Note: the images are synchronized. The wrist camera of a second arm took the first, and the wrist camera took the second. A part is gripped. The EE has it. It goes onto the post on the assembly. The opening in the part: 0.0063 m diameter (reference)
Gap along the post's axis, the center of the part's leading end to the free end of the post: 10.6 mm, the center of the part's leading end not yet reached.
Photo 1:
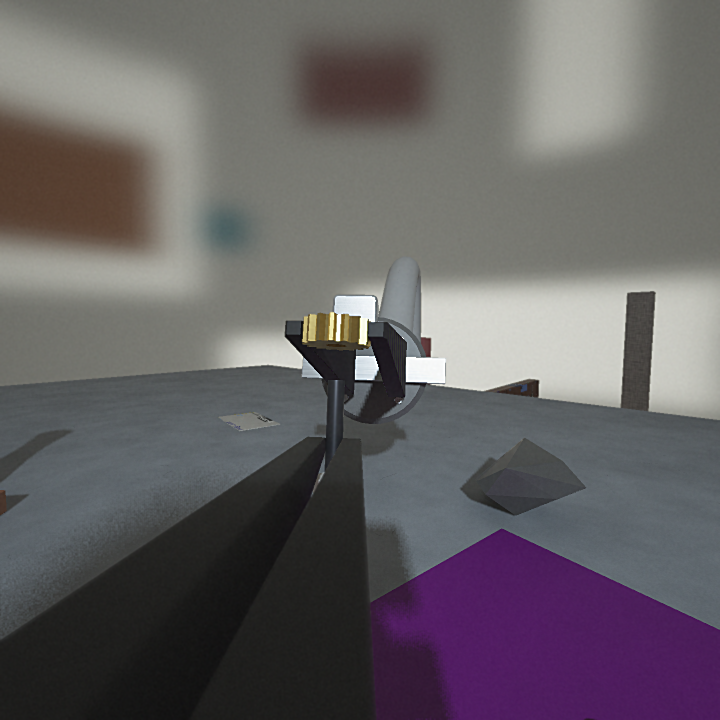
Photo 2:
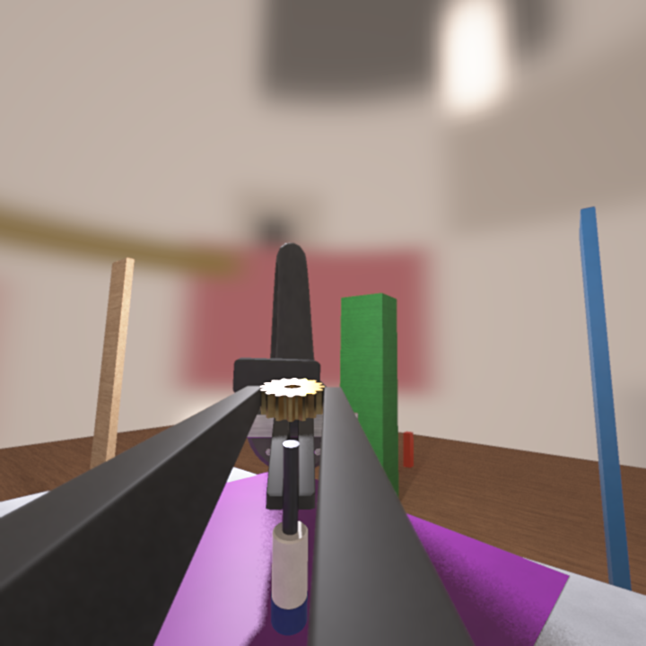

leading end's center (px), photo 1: (336, 345)
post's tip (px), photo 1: (336, 380)
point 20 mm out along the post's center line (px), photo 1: (338, 317)
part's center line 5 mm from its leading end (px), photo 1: (337, 329)
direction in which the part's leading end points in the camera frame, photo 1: [-0.05, 0.99, -0.13]
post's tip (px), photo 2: (291, 443)
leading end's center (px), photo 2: (292, 409)
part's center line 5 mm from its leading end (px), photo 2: (292, 395)
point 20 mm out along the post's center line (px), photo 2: (292, 383)
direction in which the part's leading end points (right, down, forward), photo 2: [0.00, 1.00, 0.07]
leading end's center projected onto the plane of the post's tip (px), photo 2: (292, 441)
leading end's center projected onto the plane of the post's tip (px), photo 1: (335, 379)
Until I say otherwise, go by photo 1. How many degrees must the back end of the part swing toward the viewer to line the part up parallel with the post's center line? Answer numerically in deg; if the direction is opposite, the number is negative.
1
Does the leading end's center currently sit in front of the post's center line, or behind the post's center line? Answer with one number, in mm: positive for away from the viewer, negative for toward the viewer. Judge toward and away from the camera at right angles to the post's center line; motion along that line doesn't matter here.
-2
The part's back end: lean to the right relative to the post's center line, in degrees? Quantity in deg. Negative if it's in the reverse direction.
1
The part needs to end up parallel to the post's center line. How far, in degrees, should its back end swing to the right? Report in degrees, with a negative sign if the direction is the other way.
-1
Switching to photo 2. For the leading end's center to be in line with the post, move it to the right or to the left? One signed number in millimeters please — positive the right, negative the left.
0
